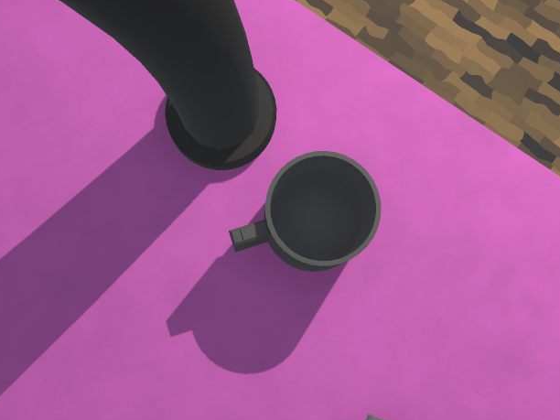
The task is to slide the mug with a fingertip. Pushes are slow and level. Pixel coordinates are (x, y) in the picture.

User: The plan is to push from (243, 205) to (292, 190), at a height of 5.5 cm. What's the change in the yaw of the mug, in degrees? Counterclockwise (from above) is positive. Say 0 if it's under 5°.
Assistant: -19
